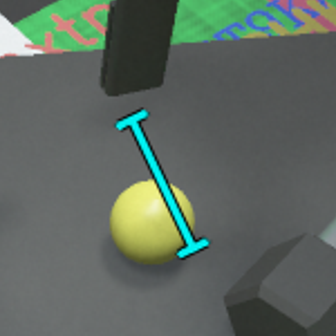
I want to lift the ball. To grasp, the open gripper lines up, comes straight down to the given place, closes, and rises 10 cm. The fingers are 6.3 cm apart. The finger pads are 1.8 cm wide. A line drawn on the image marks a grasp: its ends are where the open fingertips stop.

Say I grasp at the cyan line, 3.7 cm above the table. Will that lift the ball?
No
